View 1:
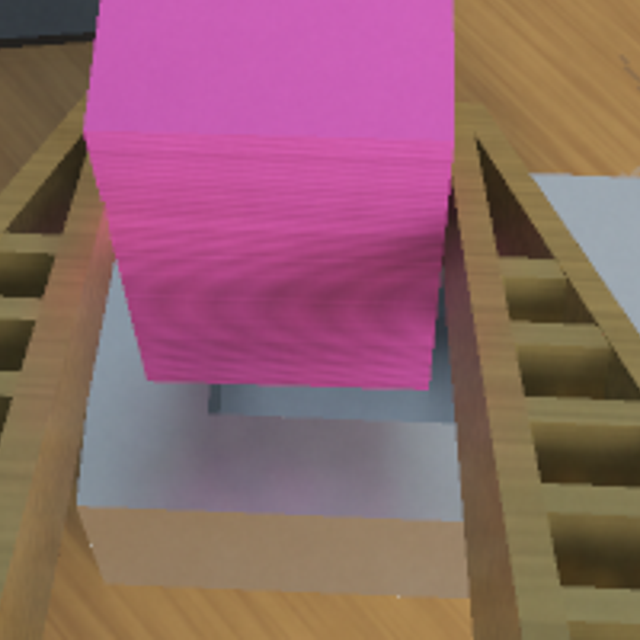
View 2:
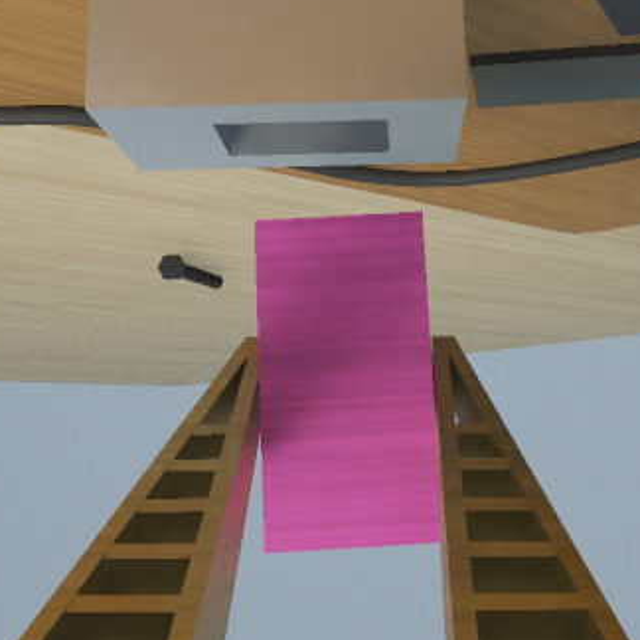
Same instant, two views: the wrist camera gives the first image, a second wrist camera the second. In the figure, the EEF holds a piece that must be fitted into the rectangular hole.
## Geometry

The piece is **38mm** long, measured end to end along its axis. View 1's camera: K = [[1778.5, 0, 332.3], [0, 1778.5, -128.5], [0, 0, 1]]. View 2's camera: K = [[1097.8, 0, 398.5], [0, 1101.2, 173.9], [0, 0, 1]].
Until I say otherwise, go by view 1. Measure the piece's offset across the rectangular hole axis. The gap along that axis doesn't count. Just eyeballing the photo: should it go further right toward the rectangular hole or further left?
It should go further right.
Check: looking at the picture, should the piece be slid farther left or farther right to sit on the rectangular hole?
Farther right
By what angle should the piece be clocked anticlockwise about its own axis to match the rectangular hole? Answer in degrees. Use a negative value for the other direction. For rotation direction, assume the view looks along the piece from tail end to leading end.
0.0
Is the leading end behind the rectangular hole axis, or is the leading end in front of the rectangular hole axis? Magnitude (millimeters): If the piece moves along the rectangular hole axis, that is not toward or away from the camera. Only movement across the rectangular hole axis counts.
2.4 mm in front
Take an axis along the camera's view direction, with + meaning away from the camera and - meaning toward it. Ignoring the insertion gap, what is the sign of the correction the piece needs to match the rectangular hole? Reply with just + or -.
+
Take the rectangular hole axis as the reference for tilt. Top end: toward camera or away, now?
away
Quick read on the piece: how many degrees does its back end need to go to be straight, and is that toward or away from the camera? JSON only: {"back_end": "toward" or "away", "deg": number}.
{"back_end": "toward", "deg": 2.0}
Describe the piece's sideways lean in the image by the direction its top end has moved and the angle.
Left, 1.7°
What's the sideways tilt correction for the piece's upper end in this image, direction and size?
Right, 1.7°
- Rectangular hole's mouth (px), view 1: (350, 326)
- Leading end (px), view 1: (291, 297)
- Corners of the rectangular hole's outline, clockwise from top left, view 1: (220, 233), (485, 243), (487, 425), (207, 413)
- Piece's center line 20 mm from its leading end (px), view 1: (284, 175)
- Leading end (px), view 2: (341, 225)
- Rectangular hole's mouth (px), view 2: (305, 138)
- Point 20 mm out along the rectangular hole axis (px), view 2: (306, 290)
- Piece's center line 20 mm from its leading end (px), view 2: (348, 386)
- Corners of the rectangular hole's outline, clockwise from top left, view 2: (212, 124), (388, 119), (388, 151), (230, 156)
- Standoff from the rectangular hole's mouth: 12.2 mm
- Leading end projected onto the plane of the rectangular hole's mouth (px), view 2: (339, 132)
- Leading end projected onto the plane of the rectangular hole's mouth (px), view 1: (291, 353)
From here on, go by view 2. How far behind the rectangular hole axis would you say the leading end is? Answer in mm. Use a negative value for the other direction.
-2.7
